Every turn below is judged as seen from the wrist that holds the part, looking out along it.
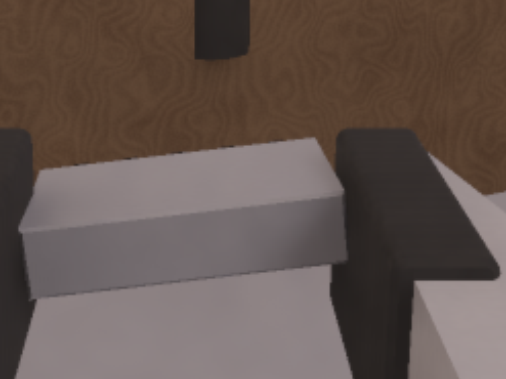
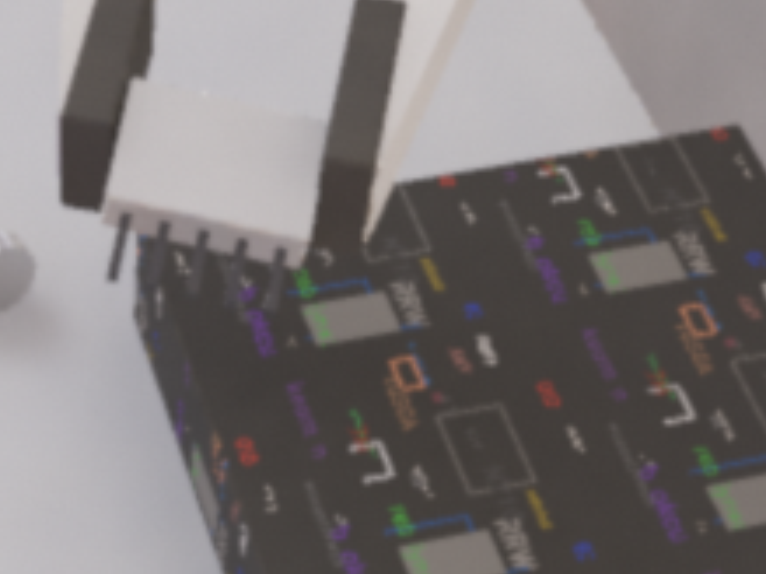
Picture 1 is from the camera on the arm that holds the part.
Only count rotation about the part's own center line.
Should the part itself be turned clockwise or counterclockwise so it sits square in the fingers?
Clockwise
